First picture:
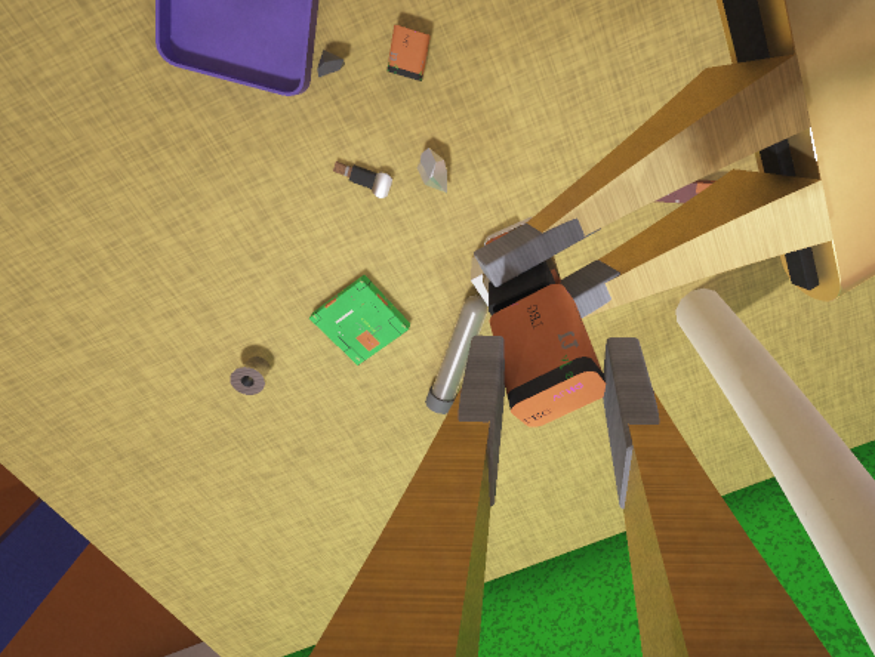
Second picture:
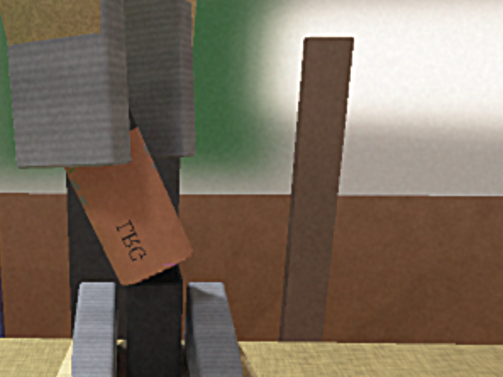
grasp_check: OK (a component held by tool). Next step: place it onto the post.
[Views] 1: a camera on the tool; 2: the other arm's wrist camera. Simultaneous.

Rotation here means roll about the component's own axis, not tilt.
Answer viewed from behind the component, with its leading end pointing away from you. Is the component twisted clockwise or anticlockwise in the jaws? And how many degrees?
anticlockwise, 26°
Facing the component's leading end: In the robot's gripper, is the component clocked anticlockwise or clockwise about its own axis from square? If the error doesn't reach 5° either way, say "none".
clockwise
